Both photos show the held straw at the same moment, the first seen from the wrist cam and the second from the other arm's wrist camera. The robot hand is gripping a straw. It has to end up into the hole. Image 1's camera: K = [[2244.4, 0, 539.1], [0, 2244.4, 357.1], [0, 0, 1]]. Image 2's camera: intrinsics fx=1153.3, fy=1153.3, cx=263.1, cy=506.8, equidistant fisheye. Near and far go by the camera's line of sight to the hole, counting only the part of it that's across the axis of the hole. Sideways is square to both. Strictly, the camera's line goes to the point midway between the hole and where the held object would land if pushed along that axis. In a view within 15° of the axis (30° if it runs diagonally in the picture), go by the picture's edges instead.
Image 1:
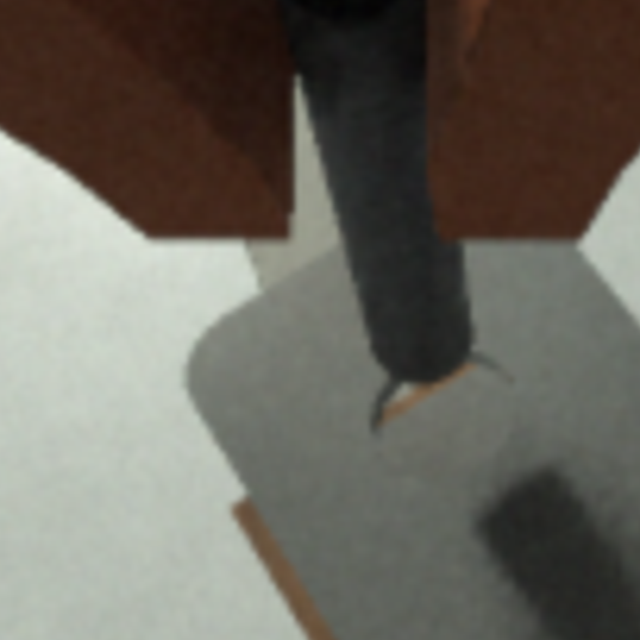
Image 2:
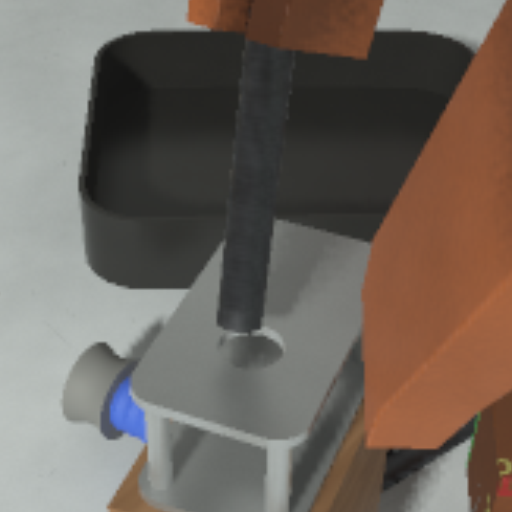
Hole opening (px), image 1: (443,412)
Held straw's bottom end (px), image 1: (421,336)
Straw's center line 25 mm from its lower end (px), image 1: (402,239)
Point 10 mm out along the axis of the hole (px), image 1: (414,354)
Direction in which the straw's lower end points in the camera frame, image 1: [0.01, 0.29, 0.96]
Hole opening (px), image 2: (251,346)
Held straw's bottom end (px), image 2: (239,323)
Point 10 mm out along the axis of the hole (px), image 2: (252,309)
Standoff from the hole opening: 7.9 mm
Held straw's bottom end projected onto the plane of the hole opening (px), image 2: (238,352)
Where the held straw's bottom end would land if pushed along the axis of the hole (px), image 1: (444,382)
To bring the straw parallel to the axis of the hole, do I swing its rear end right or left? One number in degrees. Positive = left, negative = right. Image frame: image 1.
4
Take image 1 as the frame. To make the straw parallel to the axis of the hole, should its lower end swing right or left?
Right
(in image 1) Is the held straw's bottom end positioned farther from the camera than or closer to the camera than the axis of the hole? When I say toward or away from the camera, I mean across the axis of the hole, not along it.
Farther
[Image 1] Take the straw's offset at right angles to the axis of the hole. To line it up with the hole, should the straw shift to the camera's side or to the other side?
the camera's side
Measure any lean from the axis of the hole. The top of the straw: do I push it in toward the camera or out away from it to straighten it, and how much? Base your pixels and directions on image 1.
Out away from the camera, 19 degrees
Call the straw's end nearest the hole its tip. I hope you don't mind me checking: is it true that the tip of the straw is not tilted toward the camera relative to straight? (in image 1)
Yes
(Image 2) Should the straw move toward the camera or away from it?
away
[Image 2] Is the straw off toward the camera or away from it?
toward
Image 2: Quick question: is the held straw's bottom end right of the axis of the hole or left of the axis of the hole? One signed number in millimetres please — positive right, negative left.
-2.5
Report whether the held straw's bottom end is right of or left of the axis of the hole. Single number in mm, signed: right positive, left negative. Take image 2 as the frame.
-2.5
